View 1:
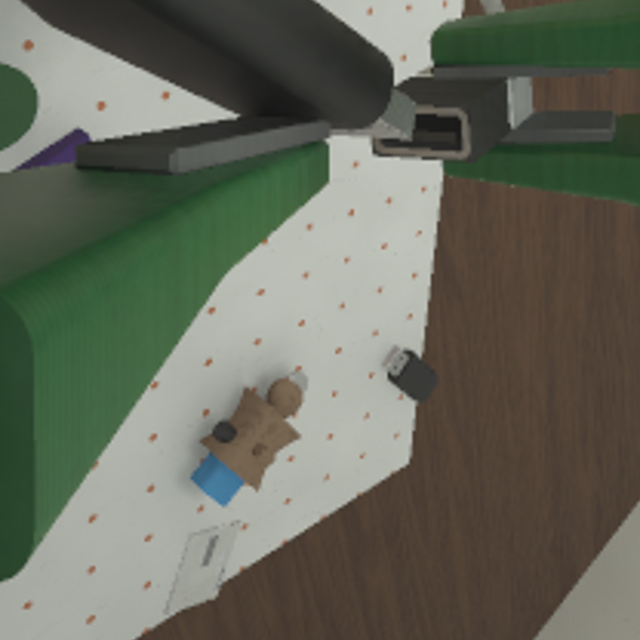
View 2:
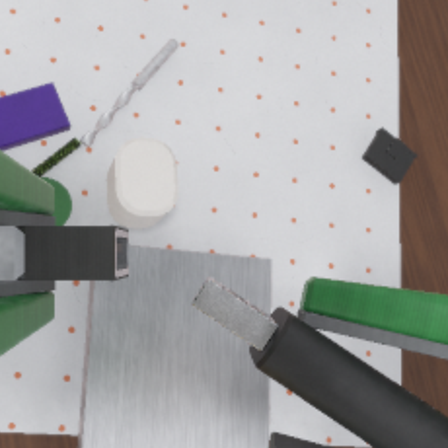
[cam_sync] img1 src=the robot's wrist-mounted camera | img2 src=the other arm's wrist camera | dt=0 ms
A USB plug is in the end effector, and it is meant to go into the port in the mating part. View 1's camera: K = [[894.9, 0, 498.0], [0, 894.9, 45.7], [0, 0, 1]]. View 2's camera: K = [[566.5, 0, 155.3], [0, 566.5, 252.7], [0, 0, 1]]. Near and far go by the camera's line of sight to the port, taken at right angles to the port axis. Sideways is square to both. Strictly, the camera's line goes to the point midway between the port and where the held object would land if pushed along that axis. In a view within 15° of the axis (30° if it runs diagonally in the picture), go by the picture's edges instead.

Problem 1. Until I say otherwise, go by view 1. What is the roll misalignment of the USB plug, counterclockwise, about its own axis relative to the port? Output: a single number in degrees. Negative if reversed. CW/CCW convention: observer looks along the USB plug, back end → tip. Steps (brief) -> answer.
Across its tip, its midline runs from (367, 137) to (374, 101)
Matched to the port, that would run from (367, 137) to (374, 101)
So it's rolled about 0°
Final answer: 0

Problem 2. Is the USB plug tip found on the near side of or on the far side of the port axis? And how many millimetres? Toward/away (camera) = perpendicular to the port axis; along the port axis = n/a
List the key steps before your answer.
View 1: tip at (370, 119), port at (419, 131)
View 2: tip at (200, 288), port at (122, 253)
Let g be the gap along the axis, d the offset away from view 1's camera, and s the offset downward in view 1
s ≈ -4.6 mm
In view 1 it looks 4.0 mm out along the axis: 0.55 g + 0.84 d + 0.03 s = 4.0
In view 2 it looks 11.9 mm out along the axis: 0.99 g + 0.13 d - 0.08 s = 11.9
Solving: g = 12.0 mm, d = -3.0 mm
Final answer: near side, 3.0 mm

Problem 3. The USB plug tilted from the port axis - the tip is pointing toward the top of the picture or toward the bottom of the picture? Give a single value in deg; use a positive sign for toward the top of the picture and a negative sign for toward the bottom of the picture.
-28

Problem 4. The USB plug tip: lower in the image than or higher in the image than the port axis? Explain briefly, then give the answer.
Tip at (370, 119), port at (419, 131)
Gap along the axis ≈ 12.0 mm
Pushed straight in, it lands at (416, 92)
Its miss has a component of 34.6 px toward the top of the picture
Scale that way ≈ 7.55 px/mm
Offset = 34.6 / 7.55 = 4.6 mm
Final answer: higher

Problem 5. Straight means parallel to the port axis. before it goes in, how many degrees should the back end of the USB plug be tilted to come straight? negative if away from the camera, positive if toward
-19°

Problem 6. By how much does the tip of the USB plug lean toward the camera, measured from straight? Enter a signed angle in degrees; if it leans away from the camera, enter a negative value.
-19°

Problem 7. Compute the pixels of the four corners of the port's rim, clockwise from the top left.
(376, 111), (460, 115), (463, 151), (380, 146)

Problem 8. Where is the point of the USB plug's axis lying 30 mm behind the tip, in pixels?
(214, 26)

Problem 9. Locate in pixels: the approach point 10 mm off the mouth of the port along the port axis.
(382, 156)

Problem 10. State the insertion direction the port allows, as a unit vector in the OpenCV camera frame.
[0.38, -0.23, 0.90]

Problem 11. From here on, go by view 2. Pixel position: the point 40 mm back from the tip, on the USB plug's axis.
(428, 441)

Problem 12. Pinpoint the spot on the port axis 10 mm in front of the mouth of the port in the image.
(187, 253)

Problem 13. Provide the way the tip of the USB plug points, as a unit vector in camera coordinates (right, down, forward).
[-0.83, -0.55, 0.08]

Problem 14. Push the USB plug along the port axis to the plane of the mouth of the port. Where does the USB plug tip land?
(122, 288)
